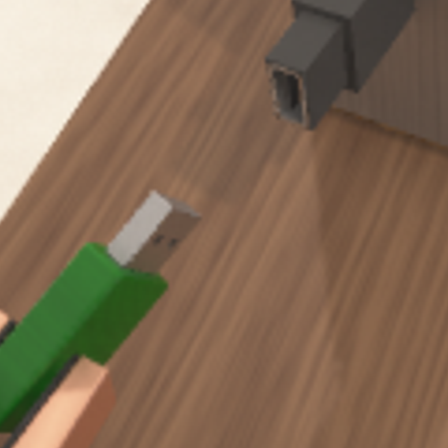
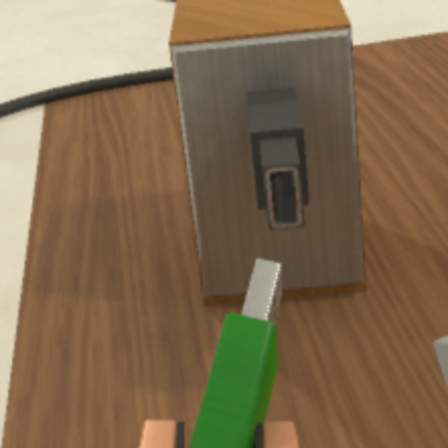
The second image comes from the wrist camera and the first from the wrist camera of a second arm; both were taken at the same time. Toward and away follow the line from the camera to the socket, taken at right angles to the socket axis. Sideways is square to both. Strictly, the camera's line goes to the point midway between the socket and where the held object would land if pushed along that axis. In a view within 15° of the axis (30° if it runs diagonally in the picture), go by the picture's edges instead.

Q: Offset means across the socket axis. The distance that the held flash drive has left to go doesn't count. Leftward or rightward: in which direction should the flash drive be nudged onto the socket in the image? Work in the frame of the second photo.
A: Rightward

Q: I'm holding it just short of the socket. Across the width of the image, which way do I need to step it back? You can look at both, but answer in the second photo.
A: To the right.

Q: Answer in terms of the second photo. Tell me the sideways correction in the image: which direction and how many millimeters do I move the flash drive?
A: Right, 4 mm

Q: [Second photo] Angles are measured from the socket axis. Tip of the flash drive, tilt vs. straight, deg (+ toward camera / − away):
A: 30°

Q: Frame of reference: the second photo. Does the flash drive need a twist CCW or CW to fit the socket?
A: It needs a 6° twist CCW.

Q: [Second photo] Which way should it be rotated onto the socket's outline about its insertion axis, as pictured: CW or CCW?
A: CCW

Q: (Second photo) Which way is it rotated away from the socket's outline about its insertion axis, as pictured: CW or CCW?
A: CW

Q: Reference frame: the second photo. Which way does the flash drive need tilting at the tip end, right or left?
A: Left

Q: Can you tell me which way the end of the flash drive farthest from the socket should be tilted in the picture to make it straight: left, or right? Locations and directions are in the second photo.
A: Right

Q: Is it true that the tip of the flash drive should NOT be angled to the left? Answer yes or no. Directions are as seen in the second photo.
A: no
